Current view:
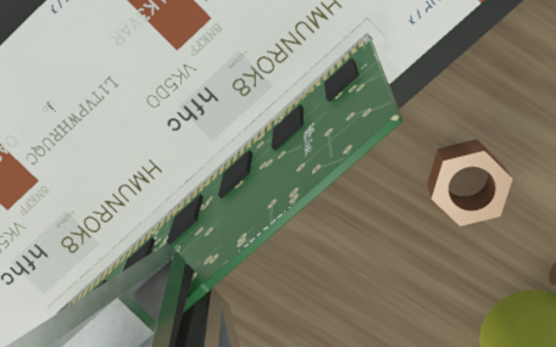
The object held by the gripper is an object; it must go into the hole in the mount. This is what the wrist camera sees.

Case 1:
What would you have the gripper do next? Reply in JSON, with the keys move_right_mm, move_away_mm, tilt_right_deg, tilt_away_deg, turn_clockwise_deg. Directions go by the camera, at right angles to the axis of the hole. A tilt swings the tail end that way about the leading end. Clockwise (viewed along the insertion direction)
{"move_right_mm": 0.0, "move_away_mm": 0.0, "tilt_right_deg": 0, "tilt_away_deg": 0, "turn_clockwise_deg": 0}
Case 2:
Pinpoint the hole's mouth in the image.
(208, 181)
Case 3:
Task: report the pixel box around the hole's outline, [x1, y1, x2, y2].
[62, 38, 366, 313]
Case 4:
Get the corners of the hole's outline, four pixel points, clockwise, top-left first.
(62, 307), (359, 38), (366, 45), (68, 313)
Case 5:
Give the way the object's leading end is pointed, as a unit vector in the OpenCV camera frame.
[0.03, -0.19, 0.98]
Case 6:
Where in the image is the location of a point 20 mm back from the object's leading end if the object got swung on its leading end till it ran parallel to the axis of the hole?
(196, 223)
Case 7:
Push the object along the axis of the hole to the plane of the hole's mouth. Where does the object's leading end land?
(208, 181)
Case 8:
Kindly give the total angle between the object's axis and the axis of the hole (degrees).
0 degrees
